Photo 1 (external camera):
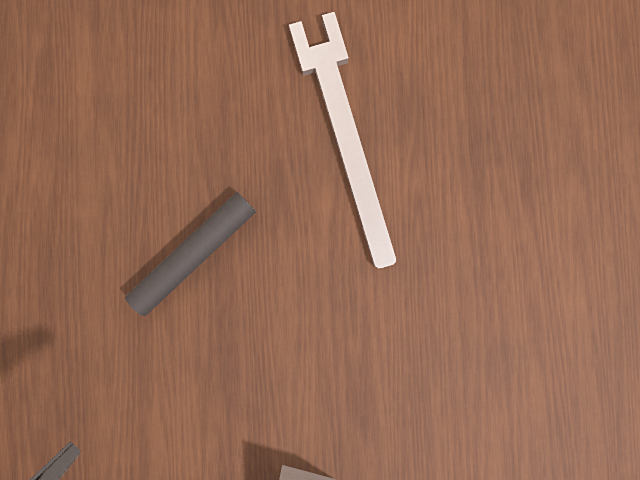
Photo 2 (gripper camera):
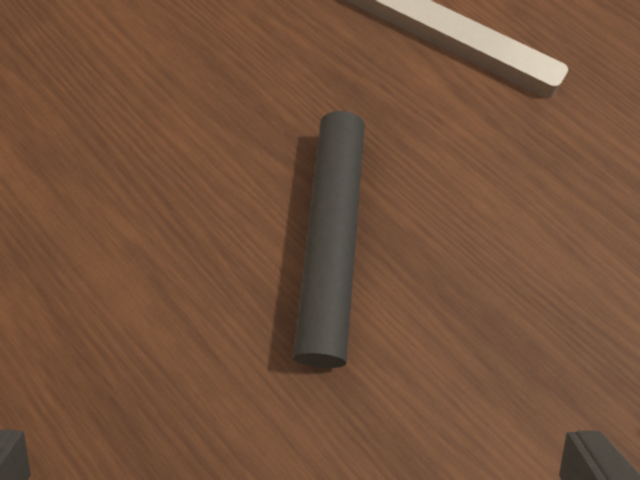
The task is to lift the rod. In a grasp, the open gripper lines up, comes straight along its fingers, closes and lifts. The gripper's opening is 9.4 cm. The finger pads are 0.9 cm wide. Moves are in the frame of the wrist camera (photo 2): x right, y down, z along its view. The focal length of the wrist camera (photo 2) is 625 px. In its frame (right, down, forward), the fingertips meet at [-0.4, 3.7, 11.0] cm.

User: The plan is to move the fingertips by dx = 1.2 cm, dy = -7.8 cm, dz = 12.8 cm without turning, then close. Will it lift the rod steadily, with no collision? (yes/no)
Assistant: no

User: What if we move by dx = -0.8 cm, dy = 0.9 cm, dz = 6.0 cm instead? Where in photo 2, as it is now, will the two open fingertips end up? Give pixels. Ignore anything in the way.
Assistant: [103, 410] and [449, 411]
